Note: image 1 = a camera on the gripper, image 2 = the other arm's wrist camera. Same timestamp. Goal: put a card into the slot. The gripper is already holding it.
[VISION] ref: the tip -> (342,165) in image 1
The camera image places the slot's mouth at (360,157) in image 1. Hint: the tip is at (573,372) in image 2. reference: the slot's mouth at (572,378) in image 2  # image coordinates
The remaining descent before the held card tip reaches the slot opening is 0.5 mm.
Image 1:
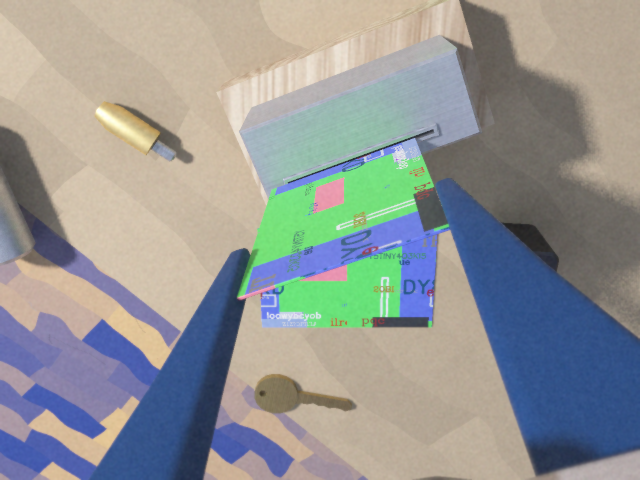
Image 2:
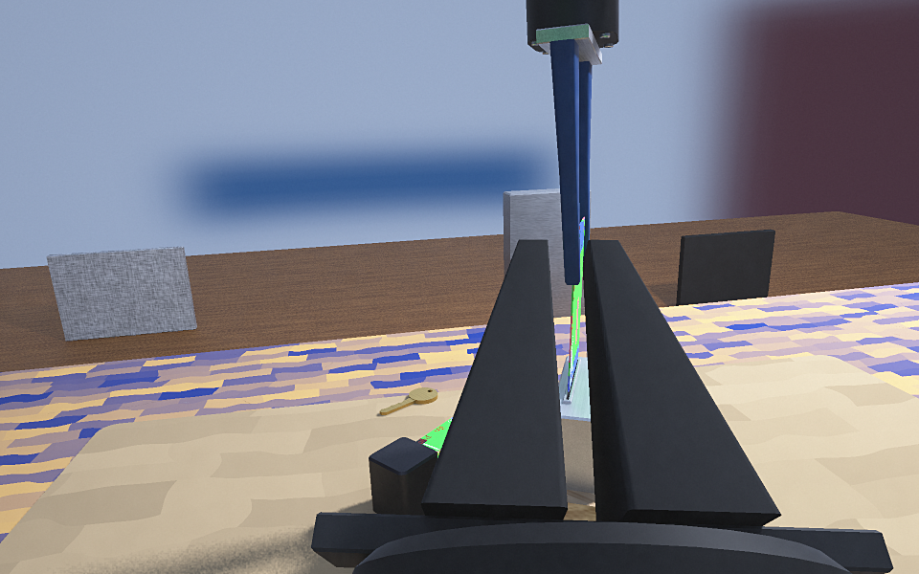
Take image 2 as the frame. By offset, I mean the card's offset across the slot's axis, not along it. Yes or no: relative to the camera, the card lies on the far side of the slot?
Yes

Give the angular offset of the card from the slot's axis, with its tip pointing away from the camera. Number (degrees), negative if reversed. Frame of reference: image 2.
-1

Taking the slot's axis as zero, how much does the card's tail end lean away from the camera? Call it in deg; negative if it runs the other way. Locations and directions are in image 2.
1

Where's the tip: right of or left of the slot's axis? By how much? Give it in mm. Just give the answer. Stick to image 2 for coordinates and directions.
0.5 mm right

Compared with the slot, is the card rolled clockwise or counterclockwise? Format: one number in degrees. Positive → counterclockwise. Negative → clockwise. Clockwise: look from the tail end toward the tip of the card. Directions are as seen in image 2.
0

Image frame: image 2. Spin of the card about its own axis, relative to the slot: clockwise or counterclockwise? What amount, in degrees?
0 degrees

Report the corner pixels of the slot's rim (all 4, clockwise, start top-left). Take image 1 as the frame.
(289,181), (431,129), (432,133), (291,185)

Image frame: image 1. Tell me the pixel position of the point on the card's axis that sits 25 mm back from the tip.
(342,186)

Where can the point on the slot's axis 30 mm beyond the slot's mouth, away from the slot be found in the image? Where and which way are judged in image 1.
(363,184)

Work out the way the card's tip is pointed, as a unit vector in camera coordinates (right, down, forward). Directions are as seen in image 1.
[0.03, -0.38, 0.93]

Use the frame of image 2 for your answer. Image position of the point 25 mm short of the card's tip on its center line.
(575,331)

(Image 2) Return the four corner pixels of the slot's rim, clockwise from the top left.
(575,359), (578,360), (568,399), (565,398)

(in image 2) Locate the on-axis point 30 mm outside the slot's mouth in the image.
(573,328)

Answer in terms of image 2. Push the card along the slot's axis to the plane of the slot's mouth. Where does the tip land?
(573,373)

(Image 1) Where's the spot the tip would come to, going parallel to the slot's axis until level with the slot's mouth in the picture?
(342,164)

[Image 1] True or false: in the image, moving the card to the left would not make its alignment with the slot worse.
False

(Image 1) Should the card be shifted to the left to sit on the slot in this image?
No
